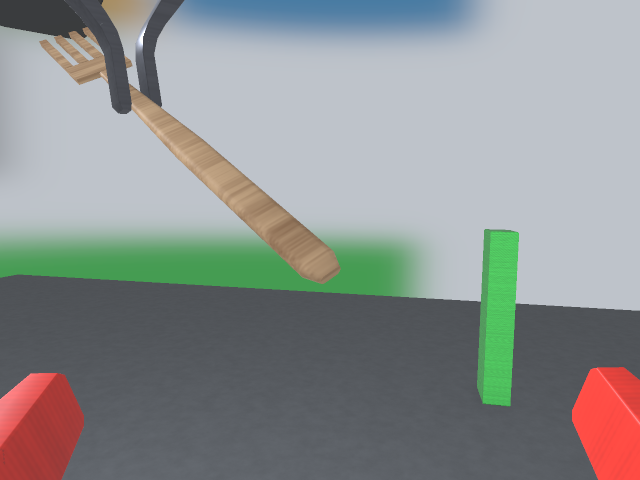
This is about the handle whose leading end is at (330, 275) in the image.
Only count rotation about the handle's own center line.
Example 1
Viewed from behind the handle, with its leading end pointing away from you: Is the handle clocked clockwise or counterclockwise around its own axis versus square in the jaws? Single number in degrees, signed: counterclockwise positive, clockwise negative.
-27
